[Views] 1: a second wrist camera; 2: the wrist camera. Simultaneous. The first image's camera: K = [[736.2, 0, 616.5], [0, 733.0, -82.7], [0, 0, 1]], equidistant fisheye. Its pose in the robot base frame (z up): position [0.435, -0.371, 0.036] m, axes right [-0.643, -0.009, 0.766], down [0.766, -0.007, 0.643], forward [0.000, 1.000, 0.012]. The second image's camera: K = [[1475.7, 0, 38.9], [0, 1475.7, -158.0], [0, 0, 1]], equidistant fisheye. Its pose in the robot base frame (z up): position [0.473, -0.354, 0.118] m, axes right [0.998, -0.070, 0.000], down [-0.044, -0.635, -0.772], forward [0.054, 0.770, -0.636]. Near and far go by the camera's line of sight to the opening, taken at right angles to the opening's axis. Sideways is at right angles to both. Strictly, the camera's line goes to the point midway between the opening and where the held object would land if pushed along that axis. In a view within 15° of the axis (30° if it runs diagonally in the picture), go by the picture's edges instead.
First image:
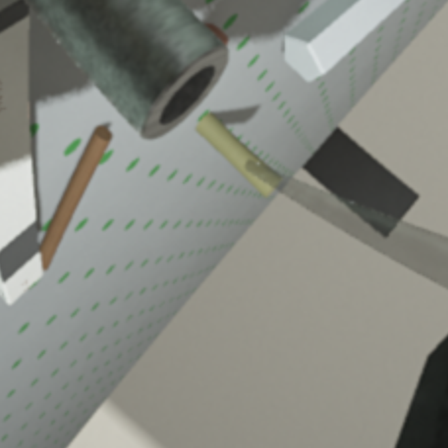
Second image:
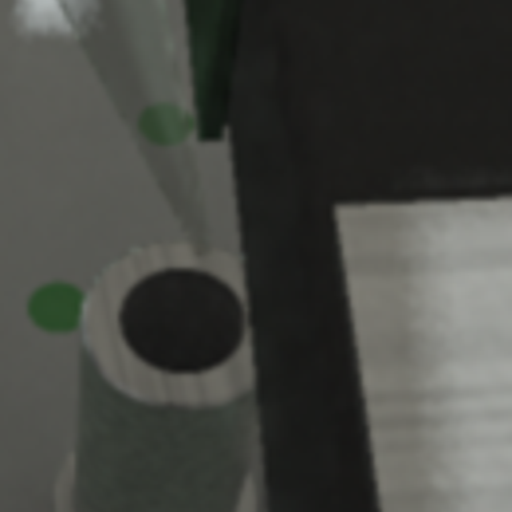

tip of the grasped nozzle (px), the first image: (247, 164)
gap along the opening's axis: 12.2 mm
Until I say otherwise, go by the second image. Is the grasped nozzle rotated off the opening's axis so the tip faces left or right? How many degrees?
16° right
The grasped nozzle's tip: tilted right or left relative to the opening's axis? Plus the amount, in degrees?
16° right
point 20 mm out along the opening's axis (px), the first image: (296, 198)
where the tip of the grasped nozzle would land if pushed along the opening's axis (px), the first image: (181, 100)
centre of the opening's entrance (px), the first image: (187, 95)
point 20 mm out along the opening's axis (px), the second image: (202, 180)
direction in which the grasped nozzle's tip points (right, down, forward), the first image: [-0.91, -0.40, -0.03]
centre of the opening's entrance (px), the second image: (182, 319)
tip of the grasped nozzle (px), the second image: (204, 248)
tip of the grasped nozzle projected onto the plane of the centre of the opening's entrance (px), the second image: (191, 328)
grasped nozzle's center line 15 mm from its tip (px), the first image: (347, 216)
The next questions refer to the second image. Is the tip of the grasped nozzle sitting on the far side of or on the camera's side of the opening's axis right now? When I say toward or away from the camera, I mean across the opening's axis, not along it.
camera's side
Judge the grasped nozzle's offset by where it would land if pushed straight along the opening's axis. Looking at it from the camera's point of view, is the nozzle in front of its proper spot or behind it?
front
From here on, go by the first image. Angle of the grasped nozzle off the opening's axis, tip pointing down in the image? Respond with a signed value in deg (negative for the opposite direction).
14
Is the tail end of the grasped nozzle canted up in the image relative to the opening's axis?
yes
